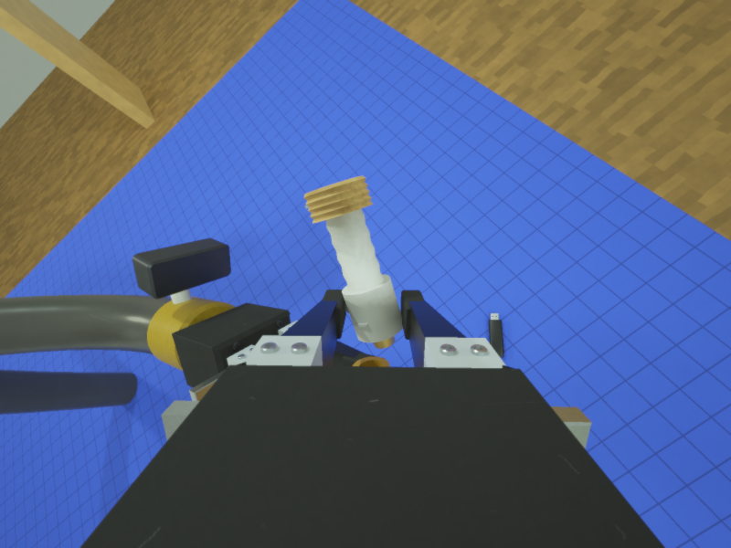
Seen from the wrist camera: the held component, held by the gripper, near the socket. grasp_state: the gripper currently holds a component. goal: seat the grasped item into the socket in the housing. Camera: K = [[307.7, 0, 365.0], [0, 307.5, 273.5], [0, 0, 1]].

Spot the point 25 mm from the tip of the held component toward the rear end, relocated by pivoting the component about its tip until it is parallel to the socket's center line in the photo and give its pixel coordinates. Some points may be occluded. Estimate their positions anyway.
(379, 294)

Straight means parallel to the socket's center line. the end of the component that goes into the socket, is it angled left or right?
right

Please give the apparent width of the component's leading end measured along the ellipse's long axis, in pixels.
21 px

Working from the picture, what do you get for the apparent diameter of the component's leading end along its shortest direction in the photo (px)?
10 px

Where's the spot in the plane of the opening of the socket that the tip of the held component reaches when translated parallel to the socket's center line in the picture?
(386, 364)

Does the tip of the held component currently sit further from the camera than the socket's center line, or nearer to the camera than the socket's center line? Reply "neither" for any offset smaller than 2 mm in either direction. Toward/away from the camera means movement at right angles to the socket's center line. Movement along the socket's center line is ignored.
neither

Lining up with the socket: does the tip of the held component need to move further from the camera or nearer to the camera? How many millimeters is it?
0 mm

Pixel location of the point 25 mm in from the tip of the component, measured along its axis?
(369, 296)

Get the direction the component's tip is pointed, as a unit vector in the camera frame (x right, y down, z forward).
[0.29, 0.92, 0.25]

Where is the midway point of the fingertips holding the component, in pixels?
(373, 303)

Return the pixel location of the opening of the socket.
(370, 366)

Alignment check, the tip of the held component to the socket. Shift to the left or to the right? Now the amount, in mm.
Left, 8 mm

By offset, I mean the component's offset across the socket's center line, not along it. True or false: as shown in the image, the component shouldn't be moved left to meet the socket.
False

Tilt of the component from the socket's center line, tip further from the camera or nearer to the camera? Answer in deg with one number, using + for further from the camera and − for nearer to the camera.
0

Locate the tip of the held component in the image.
(384, 342)

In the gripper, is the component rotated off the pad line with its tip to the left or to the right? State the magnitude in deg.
Right, 17 degrees

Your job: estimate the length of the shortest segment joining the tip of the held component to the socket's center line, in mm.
8 mm
